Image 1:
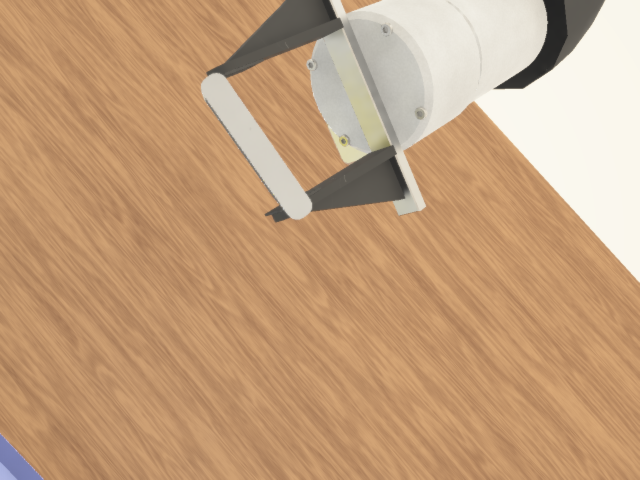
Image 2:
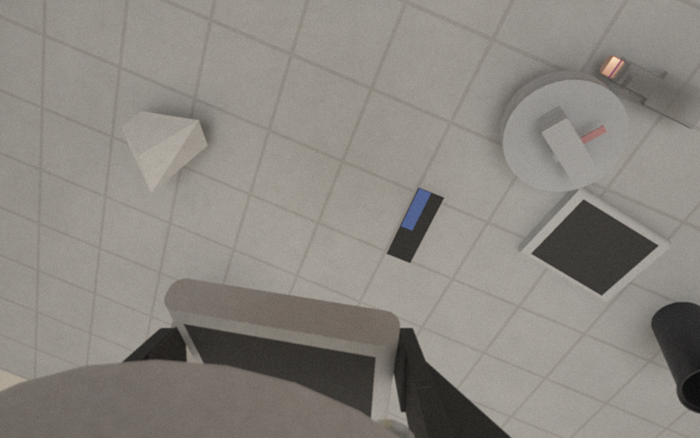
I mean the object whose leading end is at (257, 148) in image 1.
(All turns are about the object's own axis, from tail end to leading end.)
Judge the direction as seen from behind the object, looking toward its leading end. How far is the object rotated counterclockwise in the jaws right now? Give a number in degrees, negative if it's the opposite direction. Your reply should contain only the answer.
-11

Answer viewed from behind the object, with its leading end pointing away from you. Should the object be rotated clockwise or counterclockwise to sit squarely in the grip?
Counterclockwise

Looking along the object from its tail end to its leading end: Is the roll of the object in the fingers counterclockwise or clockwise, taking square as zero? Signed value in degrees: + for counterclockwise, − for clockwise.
-11

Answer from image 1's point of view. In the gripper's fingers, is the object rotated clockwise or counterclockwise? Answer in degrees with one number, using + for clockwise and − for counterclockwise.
-11
